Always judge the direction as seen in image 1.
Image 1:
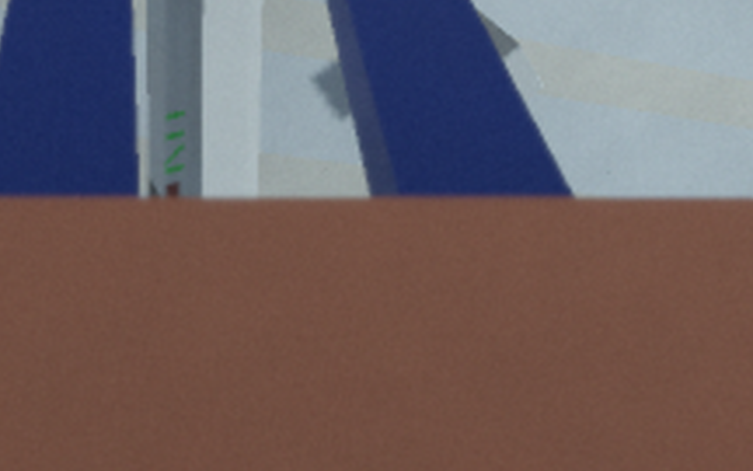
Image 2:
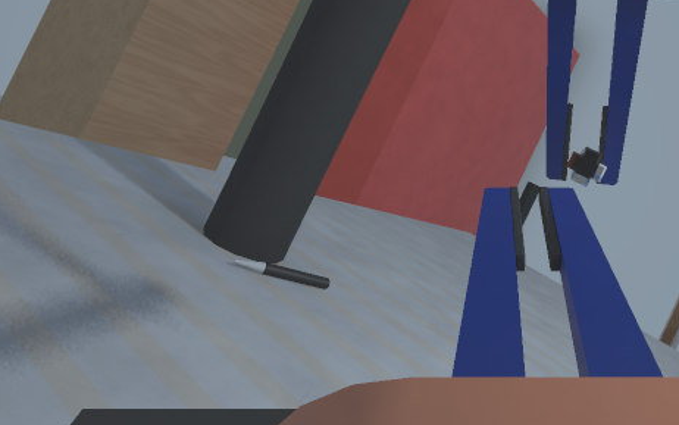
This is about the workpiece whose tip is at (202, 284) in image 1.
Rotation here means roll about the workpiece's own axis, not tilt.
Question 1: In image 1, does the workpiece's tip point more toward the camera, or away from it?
away
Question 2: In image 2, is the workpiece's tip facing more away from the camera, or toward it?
toward
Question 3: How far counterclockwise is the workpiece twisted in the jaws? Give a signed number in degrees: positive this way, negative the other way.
20
